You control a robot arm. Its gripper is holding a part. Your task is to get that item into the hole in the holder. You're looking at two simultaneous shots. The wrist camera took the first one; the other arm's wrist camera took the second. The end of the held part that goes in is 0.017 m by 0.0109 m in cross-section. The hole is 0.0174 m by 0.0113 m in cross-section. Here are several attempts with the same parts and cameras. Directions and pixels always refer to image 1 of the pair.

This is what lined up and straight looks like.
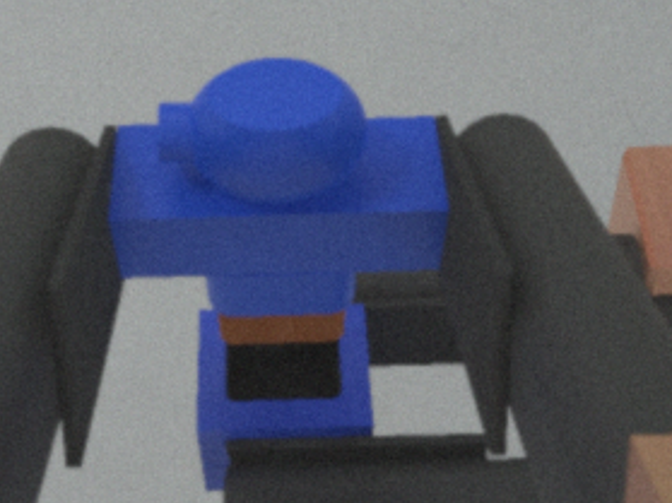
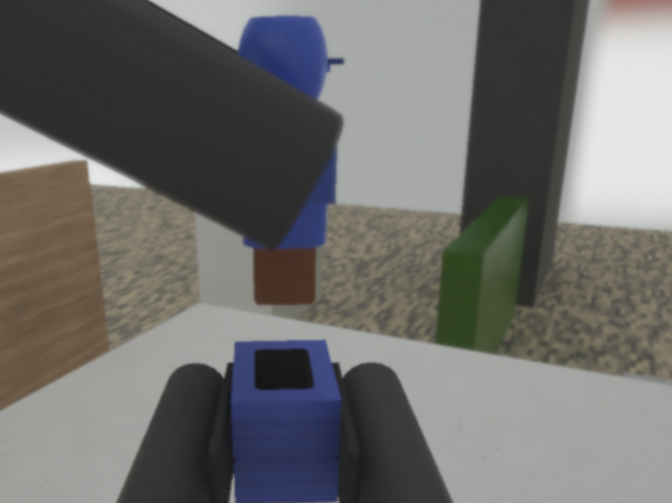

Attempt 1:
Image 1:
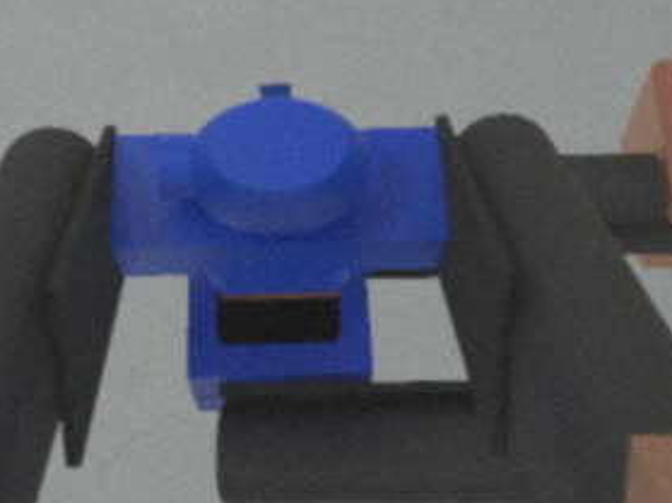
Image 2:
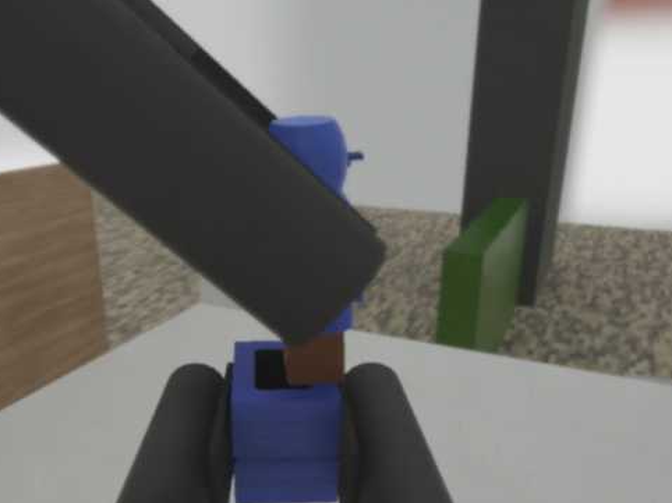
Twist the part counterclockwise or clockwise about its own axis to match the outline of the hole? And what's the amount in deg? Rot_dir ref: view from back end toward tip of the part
0°
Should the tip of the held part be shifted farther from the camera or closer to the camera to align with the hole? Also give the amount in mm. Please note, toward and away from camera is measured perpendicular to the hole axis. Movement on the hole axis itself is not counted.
closer, 6 mm
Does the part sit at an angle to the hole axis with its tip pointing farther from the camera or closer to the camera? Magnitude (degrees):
farther, 3°
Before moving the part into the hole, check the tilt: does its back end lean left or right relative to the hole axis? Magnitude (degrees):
0°
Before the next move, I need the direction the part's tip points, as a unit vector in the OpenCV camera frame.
[0.01, 0.46, 0.89]

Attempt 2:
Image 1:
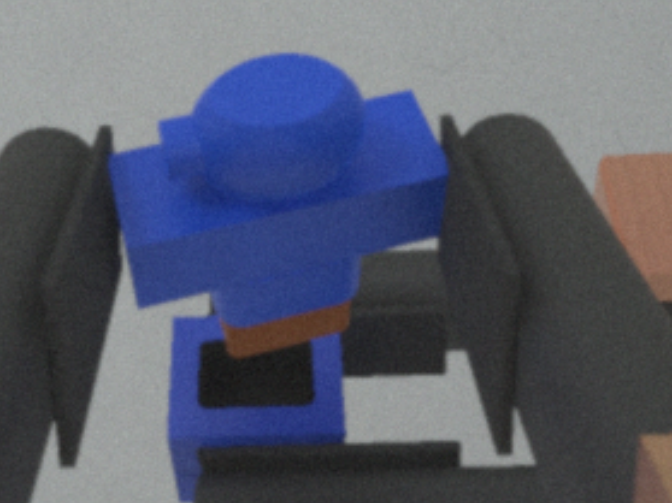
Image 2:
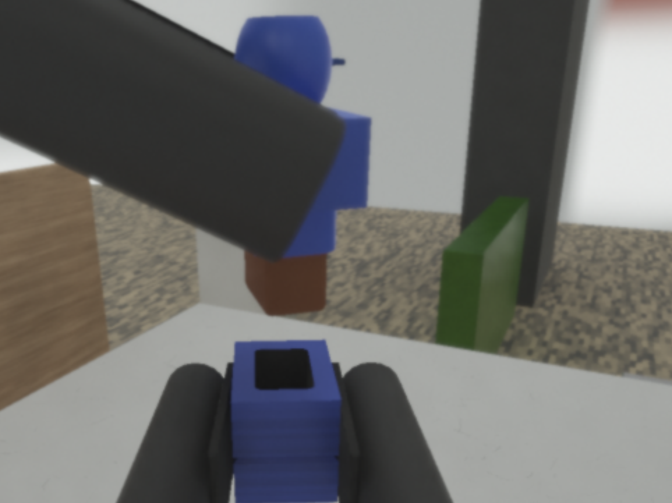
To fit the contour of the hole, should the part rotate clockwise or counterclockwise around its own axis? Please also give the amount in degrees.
clockwise, 14°
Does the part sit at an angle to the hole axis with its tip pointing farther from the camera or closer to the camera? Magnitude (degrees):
0°
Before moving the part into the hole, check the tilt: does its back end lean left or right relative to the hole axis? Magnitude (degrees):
0°
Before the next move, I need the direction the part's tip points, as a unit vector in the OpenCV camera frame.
[0.02, 0.71, 0.70]

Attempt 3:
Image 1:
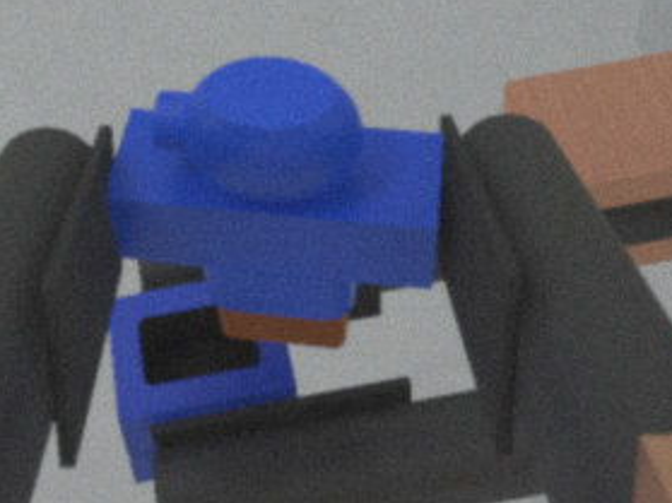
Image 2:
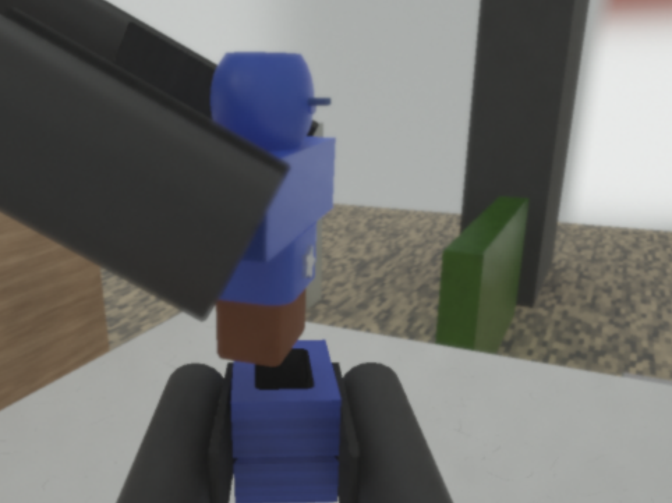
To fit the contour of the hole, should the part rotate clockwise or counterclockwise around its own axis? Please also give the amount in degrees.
counterclockwise, 20°
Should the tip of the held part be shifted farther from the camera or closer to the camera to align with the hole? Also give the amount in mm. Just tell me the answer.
farther, 3 mm
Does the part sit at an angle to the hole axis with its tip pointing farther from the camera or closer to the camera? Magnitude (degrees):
closer, 1°
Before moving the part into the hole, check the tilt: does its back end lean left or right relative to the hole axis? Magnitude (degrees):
left, 2°
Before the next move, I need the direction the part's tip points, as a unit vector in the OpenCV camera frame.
[0.06, 0.70, 0.71]

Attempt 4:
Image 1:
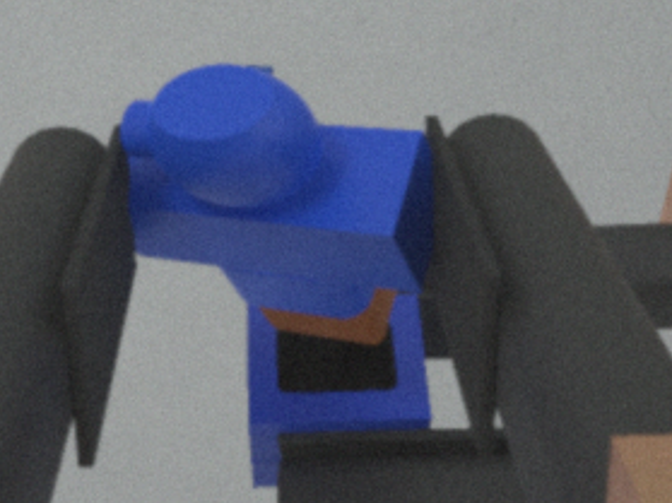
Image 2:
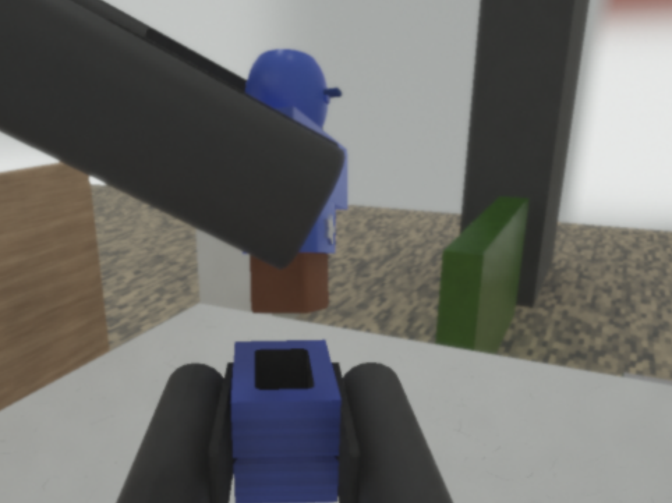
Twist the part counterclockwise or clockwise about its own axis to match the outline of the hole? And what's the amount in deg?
counterclockwise, 20°
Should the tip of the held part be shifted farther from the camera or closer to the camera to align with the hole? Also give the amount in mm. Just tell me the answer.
closer, 2 mm
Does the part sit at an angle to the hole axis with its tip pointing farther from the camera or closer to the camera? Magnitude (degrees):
farther, 2°
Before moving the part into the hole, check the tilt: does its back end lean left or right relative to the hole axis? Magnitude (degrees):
left, 18°
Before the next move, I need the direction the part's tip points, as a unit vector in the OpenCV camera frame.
[0.34, 0.65, 0.68]
